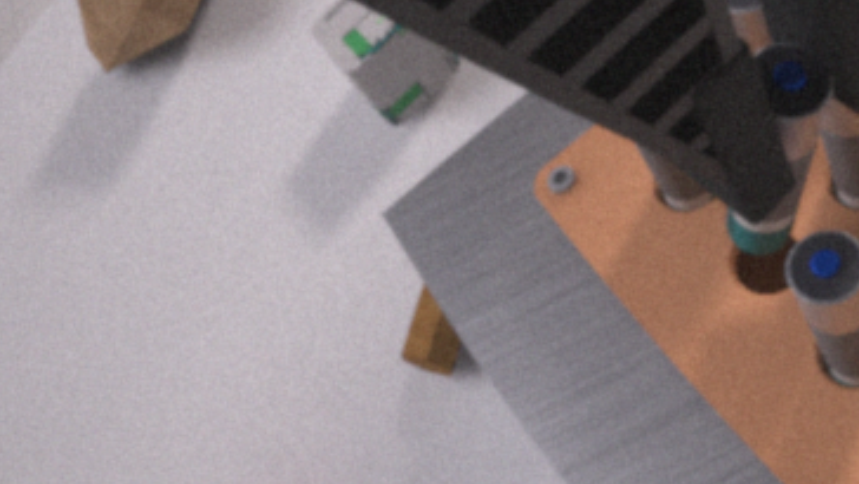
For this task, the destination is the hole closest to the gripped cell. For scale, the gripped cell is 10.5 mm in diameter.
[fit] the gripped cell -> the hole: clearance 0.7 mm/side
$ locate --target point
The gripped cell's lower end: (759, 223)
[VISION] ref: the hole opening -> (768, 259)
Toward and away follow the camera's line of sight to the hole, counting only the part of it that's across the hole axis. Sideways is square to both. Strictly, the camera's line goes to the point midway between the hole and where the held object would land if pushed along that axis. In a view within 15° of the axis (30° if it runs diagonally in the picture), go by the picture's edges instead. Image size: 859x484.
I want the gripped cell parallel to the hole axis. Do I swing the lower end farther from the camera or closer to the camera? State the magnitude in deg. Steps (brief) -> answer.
Lower end at (759, 223)
30 mm back along its center line: (777, 134)
If it were straight, that would be at (712, 119)
The difference has a component of 35.1 px closer to the camera
At about 6.52 px/mm, that's 35.1 / 6.52 = 5.4 mm
Its top leans asin(5.4 / 30) = 10° that way, so its lower end points farther from the camera
Answer: Closer, 10°
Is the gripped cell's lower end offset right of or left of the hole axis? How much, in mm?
Right, 1.2 mm
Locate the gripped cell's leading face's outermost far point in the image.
(747, 194)
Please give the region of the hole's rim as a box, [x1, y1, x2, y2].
[732, 226, 803, 293]
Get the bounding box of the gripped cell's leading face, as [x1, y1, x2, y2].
[726, 193, 791, 254]
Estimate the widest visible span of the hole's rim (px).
73 px
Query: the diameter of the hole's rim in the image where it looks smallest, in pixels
65 px
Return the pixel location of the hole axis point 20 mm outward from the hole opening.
(741, 203)
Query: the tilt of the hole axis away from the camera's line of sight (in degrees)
27°
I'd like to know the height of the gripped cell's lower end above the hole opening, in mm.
11.3 mm
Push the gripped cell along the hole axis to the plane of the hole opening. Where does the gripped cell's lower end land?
(773, 253)
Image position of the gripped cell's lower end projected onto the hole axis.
(753, 229)
